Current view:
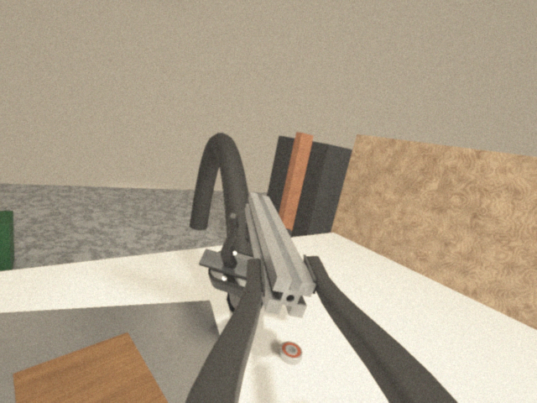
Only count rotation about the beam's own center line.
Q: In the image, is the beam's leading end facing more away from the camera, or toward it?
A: away
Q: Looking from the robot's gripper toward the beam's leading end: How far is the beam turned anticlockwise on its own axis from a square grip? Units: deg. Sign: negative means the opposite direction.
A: -19
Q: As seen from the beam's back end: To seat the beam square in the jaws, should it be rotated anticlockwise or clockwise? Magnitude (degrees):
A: anticlockwise, 19°
